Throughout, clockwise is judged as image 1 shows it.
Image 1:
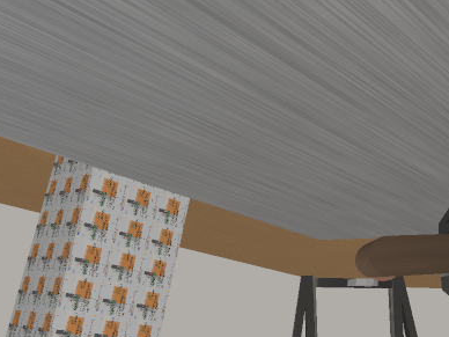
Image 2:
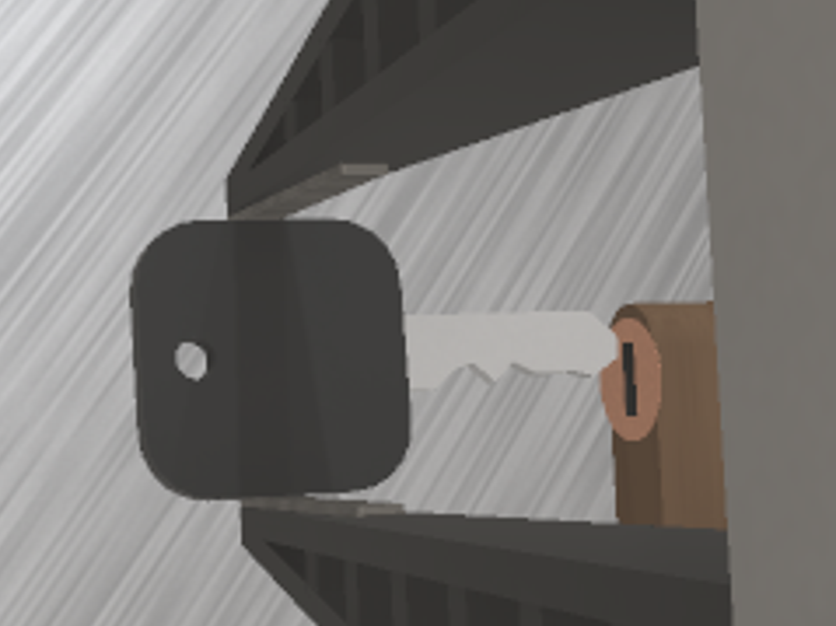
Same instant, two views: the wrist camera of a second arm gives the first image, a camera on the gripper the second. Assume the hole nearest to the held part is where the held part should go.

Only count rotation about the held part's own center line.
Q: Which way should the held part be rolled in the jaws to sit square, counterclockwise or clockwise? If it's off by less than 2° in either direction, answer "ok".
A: Counterclockwise
